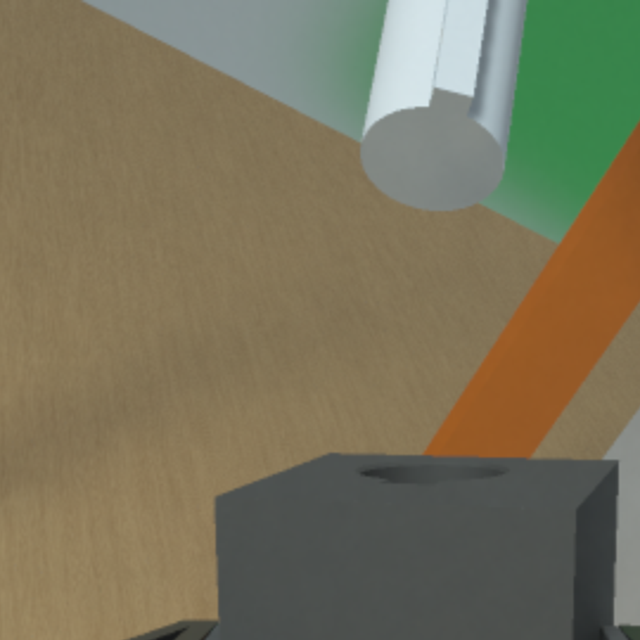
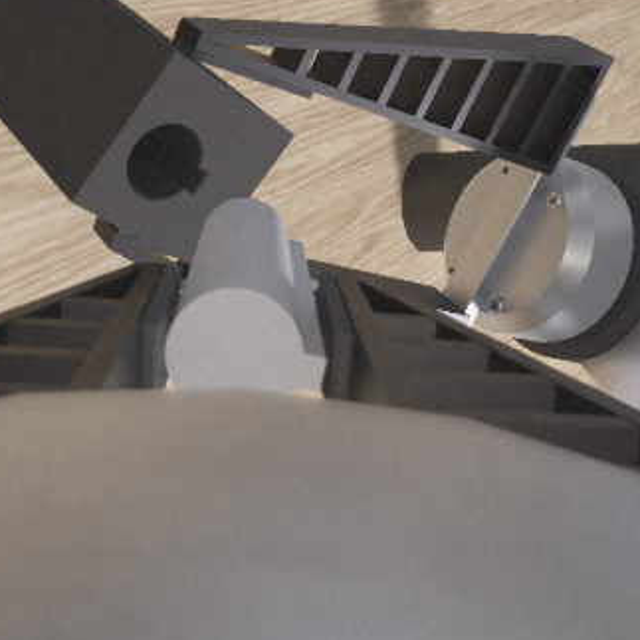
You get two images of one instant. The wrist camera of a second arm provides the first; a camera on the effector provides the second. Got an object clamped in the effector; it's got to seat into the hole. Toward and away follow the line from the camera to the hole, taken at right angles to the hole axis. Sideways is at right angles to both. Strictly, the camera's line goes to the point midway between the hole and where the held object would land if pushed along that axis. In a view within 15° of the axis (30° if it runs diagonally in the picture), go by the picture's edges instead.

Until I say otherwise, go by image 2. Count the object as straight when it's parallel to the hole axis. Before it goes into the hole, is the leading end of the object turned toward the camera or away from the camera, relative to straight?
away

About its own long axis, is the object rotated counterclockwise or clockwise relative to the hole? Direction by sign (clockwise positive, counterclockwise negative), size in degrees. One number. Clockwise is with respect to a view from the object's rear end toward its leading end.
-24

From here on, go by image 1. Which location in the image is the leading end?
(431, 161)

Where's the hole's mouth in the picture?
(432, 470)

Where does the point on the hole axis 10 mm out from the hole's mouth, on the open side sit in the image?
(432, 383)

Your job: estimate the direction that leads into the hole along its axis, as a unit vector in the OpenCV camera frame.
[0.01, 0.97, 0.24]

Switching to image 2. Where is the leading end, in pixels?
(244, 240)

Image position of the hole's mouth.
(164, 162)

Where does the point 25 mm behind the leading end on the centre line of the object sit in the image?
(242, 264)

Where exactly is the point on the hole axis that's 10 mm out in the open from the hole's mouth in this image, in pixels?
(186, 183)

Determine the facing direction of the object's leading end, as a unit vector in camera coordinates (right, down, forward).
[0.04, -0.19, 0.98]

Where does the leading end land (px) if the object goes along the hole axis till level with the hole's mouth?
(163, 162)

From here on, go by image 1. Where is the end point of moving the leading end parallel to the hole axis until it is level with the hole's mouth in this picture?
(431, 469)

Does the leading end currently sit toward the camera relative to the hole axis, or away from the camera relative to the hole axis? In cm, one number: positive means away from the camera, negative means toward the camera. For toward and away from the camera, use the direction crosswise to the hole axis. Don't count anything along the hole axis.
0.03
